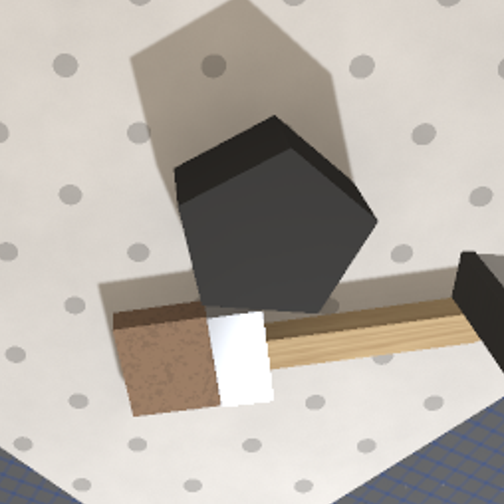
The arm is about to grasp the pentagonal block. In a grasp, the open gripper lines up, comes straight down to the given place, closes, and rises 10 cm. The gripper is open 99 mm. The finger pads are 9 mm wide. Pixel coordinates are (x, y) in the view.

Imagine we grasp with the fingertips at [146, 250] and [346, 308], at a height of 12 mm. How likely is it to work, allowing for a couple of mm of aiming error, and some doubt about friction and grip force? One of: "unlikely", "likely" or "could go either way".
could go either way
